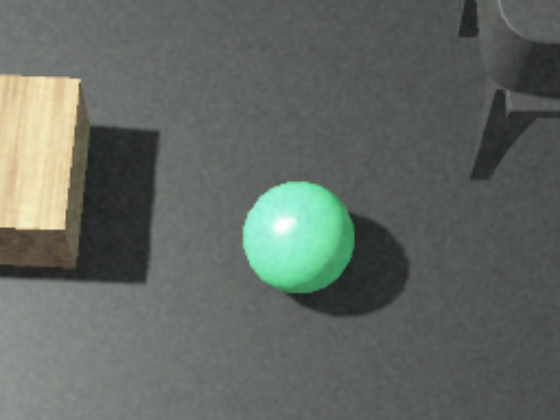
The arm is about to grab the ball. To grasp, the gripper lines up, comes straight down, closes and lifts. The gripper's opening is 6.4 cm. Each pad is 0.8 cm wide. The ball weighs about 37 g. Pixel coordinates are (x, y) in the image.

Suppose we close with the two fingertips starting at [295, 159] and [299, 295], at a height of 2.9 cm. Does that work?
Yes
